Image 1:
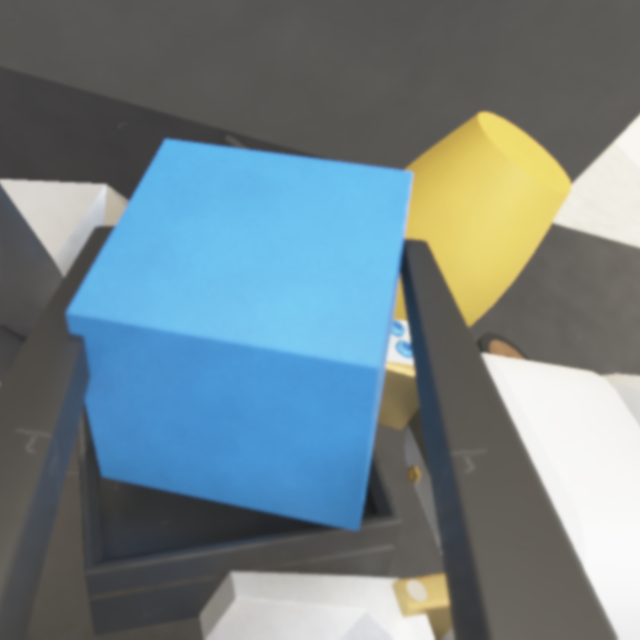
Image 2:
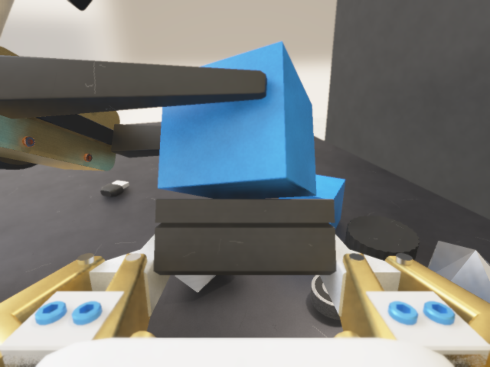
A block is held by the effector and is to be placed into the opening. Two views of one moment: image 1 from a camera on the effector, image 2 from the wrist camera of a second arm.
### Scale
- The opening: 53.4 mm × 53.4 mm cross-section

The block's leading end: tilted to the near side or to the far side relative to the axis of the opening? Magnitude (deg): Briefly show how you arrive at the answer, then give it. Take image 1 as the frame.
Leading end at (258, 400)
30 mm back along its center line: (256, 299)
If it were straight, that would be at (265, 298)
The difference has a component of 1.6 px to the near side
At about 3.71 px/mm, that's 1.6 / 3.71 = 0.4 mm
Its rear end leans asin(0.4 / 30) = 1° that way, so its leading end points to the far side
Answer: Far side, 1°
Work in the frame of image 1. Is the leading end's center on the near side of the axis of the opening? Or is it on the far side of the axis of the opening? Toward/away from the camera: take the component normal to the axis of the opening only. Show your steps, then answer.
Image 1: leading end at (258, 400), opening at (221, 417)
Image 2: leading end at (245, 192), opening at (244, 202)
Let g be the gap along the axis, d the offset away from image 1's camera, and s the offset to the right in image 1
s ≈ 7.5 mm
In image 1 it looks 3.6 mm out along the axis: 0.61 g + 0.79 d - 0.03 s = 3.6
In image 2 it looks 4.0 mm out along the axis: 1.0 g + 0.01 d + 0.04 s = 4.0
Solving: g = 3.7 mm, d = 2.0 mm
Answer: Far side
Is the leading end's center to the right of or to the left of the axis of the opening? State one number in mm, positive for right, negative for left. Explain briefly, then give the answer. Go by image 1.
Leading end at (258, 400), opening at (221, 417)
Gap along the axis ≈ 3.7 mm
Pushed straight in, it lands at (257, 411)
Its miss has a component of 35.0 px right
Scale that way ≈ 4.7 px/mm
Offset = 35.0 / 4.7 = 7.4 mm
Answer: 7.4
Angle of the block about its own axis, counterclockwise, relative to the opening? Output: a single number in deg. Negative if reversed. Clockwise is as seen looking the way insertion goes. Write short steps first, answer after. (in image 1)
Across its leading end, its midline runs from (145, 379) to (376, 422)
Matched to the opening, that would run from (139, 420) to (372, 380)
So it's rolled about 25° clockwise
Answer: -25
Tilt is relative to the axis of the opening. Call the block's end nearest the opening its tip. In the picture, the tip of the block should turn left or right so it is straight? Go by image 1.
left
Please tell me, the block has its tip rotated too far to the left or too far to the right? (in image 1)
Too far to the right.
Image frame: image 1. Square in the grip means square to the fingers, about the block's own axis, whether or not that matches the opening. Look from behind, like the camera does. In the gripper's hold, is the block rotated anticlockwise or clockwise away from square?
It's rotated clockwise by 12 degrees.
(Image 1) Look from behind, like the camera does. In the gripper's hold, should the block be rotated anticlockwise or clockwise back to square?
It should be rotated anticlockwise by 12 degrees.
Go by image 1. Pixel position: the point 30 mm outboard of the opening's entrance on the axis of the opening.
(224, 317)
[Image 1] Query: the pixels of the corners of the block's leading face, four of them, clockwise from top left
(180, 298), (391, 334), (358, 531), (102, 477)
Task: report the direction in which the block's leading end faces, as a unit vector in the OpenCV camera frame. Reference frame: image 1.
[0.01, 0.76, 0.65]
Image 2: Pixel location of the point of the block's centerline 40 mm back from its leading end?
(245, 104)
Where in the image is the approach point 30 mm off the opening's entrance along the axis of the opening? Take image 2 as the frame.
(244, 137)
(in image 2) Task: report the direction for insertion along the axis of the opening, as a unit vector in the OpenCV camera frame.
[0.00, 0.99, -0.11]
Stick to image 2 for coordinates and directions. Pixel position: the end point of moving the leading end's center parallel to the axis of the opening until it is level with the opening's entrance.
(245, 201)
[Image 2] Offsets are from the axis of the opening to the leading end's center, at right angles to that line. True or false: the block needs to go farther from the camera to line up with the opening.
True
